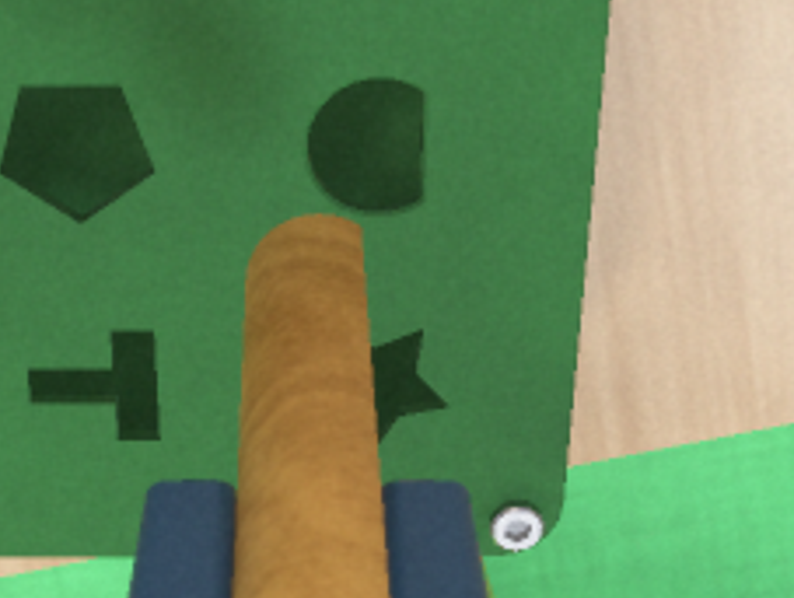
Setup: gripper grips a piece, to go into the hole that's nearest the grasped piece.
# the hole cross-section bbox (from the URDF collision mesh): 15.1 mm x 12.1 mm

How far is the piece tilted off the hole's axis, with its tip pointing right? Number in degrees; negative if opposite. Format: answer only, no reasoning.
-0.5

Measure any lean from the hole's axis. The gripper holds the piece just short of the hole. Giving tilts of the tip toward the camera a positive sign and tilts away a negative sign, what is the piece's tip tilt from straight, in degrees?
-4.2°

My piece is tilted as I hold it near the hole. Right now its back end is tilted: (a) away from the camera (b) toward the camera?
b

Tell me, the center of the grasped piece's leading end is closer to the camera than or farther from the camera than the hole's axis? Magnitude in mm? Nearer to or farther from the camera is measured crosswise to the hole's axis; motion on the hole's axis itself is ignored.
farther, 1.9 mm

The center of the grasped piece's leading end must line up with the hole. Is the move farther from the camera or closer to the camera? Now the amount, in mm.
closer, 1.9 mm

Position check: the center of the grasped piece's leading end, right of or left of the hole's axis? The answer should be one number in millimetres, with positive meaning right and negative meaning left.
-6.6

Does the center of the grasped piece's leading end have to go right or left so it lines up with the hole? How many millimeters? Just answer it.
right, 6.6 mm
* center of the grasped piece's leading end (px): (318, 282)
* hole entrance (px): (379, 148)
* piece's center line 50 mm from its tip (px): (327, 565)
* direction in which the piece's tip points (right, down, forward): [-0.01, -0.55, 0.84]
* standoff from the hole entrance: 24.6 mm
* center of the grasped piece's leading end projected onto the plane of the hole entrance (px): (316, 167)
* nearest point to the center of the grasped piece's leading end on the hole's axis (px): (387, 261)
